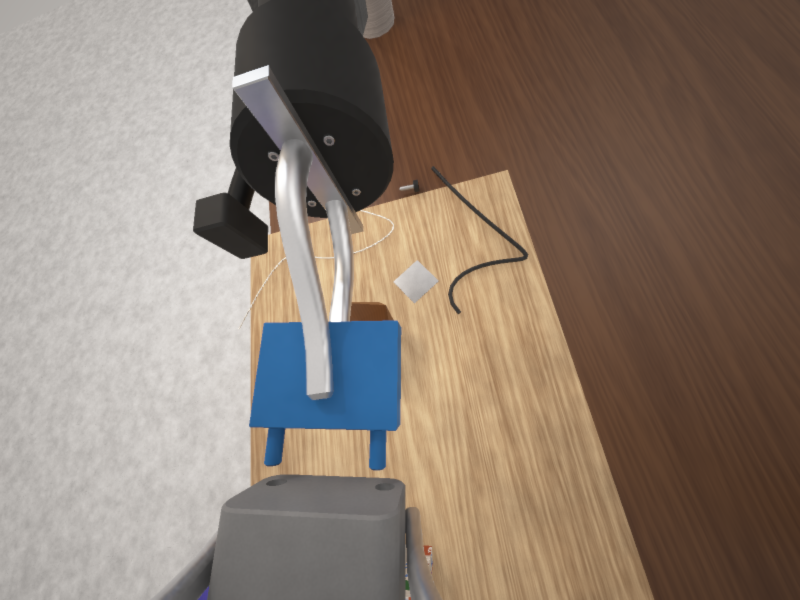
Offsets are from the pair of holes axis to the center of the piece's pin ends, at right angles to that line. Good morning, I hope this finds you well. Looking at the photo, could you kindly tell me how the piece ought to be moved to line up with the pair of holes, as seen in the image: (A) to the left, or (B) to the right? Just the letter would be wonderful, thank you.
B
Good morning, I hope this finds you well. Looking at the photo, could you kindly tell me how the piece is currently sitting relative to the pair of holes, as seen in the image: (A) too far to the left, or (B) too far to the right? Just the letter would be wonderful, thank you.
A
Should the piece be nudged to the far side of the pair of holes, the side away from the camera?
No
